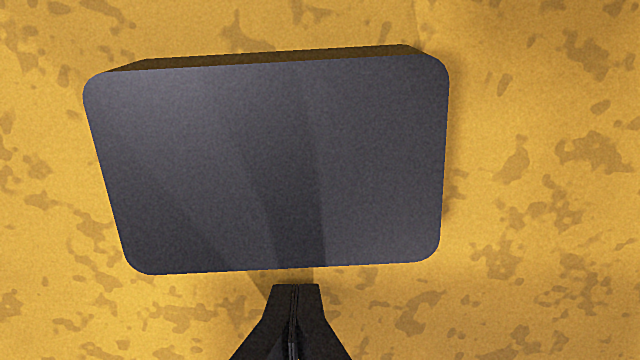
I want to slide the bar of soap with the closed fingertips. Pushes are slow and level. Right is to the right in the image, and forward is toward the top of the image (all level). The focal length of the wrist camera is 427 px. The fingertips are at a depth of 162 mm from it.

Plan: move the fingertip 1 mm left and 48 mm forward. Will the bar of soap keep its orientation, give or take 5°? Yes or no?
Yes
